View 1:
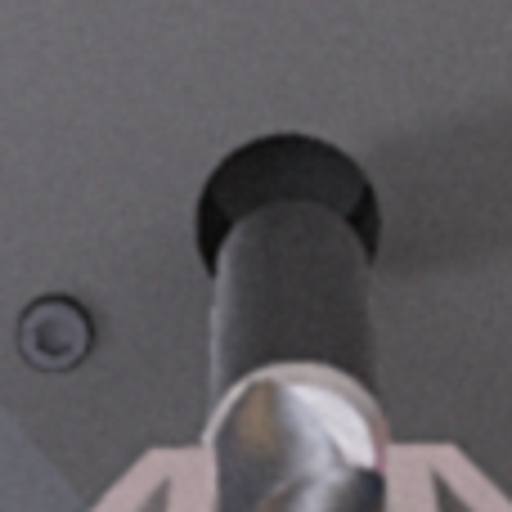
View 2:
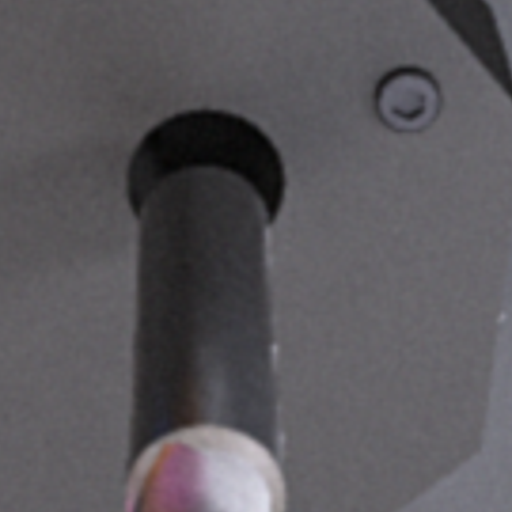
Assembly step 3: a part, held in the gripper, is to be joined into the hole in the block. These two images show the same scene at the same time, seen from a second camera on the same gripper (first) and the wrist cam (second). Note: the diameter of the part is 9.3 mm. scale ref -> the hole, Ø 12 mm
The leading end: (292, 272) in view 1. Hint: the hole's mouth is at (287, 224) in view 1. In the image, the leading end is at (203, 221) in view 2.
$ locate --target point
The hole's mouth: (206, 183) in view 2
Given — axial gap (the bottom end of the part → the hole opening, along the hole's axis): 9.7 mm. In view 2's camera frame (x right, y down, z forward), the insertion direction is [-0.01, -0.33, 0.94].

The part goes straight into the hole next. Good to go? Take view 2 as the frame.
No. Shift the part 1.0 mm further from the camera. Then slide it straight in.
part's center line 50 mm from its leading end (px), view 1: (299, 506)
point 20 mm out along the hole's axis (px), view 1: (288, 294)
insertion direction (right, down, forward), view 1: [-0.01, -0.09, 1.00]
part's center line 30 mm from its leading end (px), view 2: (204, 411)
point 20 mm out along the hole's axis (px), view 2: (208, 293)
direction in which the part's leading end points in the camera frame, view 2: [-0.01, -0.33, 0.94]
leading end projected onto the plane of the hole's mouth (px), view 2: (202, 171)
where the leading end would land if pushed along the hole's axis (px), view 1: (291, 239)
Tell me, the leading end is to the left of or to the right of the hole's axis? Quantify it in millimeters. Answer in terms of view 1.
right, 0.3 mm
